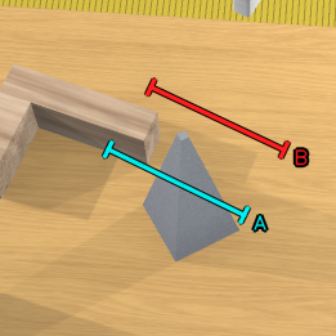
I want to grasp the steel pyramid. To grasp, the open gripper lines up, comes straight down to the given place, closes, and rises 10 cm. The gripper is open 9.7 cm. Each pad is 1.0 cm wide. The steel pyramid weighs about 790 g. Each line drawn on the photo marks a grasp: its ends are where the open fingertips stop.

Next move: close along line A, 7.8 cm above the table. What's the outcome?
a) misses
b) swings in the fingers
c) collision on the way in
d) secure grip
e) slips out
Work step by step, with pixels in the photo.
Open fingertips: (108, 149) and (244, 215)
Way in: clear.
The fingers overlap it by 1.1 cm from their tips.
They meet a corner or a slope.
That's too steep for friction to hold.
Answer: e
